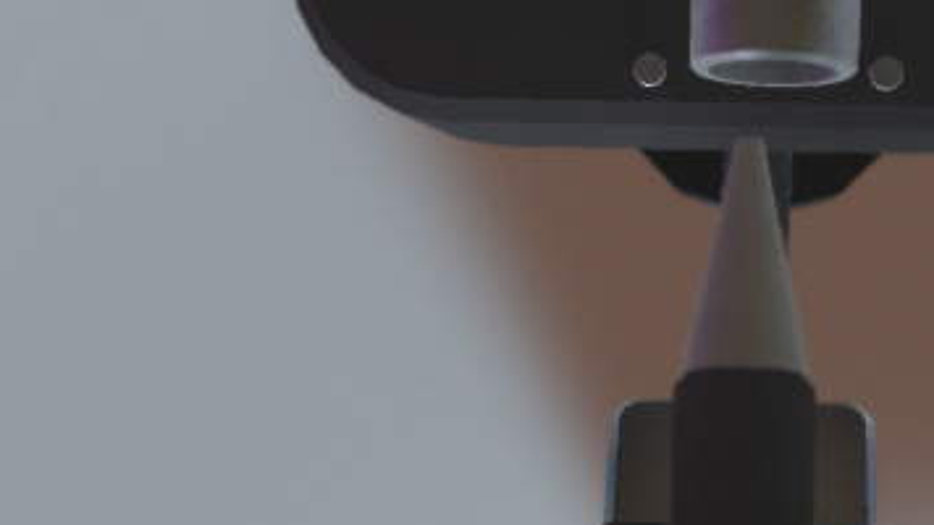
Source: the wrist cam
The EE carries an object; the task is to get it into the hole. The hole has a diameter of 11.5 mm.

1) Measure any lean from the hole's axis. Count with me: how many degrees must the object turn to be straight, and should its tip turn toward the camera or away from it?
11 degrees, toward the camera.

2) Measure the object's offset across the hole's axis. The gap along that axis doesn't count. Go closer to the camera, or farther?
Farther.

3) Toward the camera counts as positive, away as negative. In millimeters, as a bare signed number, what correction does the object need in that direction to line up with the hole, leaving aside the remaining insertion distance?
-4.0

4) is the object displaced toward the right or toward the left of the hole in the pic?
toward the left

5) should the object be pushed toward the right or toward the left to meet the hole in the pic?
toward the right

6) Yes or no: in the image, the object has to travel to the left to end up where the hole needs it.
No
